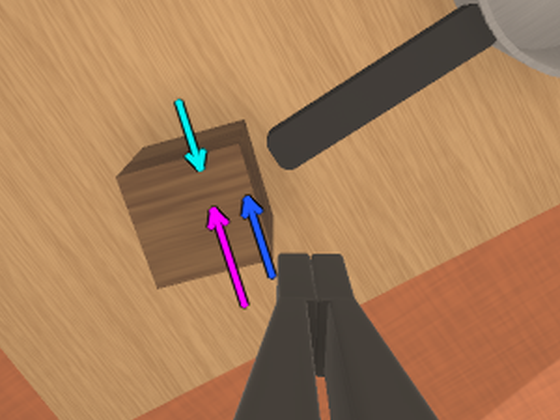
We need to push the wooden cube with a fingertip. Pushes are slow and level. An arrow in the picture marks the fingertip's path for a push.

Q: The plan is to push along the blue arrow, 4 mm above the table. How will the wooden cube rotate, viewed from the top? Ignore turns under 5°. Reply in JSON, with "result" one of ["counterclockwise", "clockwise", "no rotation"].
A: {"result": "counterclockwise"}
